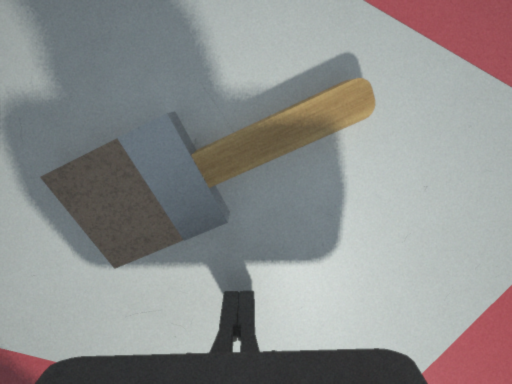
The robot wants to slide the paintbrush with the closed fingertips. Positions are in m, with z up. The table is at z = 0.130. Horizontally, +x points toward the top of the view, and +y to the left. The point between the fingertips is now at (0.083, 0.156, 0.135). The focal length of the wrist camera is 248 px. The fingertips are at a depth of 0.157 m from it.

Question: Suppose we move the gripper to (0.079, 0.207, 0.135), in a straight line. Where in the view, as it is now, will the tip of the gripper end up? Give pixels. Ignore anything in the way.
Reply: (158, 304)

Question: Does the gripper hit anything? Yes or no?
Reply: No

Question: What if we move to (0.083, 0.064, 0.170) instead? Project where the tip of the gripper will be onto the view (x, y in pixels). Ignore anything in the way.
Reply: (417, 348)

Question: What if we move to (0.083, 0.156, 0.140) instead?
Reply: (238, 304)
